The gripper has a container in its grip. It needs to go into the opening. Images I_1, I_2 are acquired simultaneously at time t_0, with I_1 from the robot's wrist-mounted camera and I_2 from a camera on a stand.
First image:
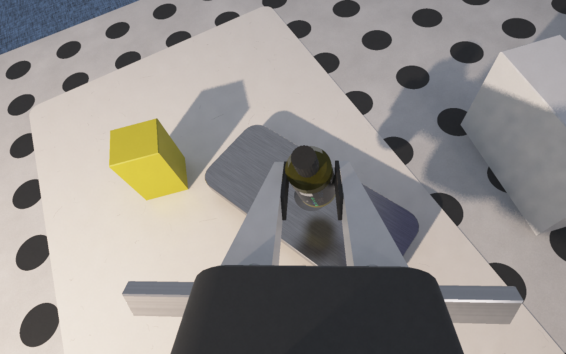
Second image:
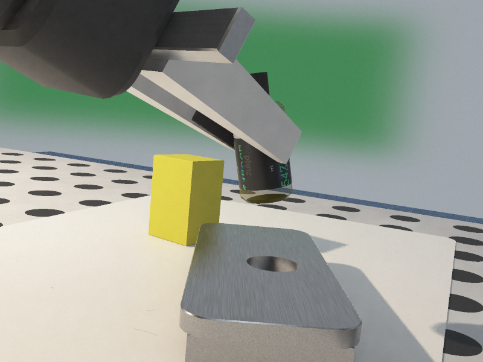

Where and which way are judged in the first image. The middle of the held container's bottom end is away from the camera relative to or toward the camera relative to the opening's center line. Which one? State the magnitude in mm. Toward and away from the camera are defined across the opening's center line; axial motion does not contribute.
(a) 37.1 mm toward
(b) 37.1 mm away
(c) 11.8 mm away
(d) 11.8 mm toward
d
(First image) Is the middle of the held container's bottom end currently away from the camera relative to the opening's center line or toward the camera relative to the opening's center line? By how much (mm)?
Toward, 11.8 mm
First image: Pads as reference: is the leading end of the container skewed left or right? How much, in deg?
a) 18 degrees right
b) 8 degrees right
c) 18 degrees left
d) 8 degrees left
b
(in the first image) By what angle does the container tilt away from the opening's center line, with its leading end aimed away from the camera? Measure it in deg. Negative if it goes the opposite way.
+10
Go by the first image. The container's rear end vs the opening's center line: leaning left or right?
Left
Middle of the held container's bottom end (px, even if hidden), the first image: (317,189)
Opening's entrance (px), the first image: (311,194)
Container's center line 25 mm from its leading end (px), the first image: (311,175)
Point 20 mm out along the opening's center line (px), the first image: (310,180)
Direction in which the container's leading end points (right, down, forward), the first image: [0.22, 0.30, 0.93]
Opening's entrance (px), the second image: (272,263)
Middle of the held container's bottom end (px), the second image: (267,198)
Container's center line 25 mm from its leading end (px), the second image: (260,139)
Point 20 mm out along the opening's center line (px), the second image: (277,219)
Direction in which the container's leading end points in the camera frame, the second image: [0.11, 0.98, 0.18]
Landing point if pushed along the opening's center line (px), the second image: (259,269)
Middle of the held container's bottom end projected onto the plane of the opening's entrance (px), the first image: (319,210)
